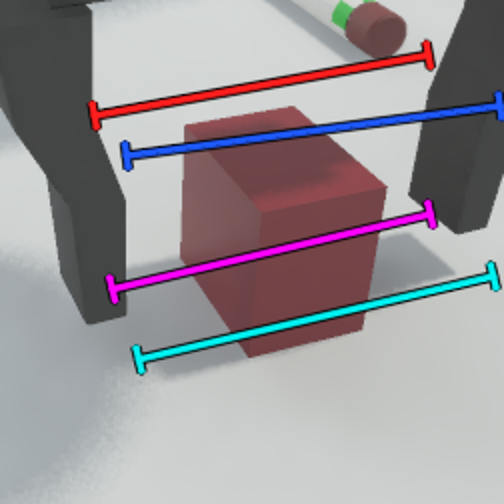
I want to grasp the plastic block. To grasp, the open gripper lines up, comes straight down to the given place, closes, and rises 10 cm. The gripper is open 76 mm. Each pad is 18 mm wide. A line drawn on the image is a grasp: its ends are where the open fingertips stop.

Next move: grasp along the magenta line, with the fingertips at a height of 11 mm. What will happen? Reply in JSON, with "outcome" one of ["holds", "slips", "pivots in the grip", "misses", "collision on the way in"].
{"outcome": "holds"}
